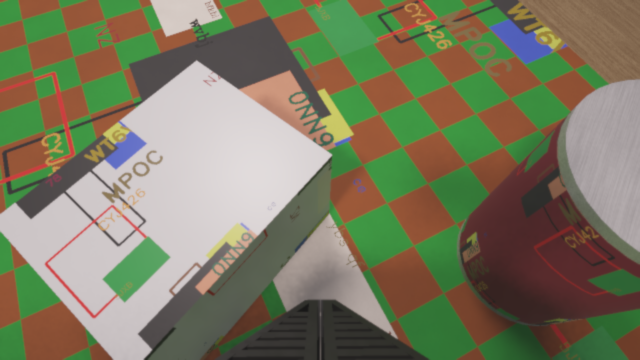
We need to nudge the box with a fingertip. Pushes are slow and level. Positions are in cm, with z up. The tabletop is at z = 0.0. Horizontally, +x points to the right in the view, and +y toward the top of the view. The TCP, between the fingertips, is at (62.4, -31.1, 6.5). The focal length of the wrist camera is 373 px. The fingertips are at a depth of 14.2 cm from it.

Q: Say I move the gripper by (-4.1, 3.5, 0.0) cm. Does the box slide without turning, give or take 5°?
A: Yes

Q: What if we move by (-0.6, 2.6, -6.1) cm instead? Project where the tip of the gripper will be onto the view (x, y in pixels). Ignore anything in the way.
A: (310, 281)

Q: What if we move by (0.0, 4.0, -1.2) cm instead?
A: (320, 226)
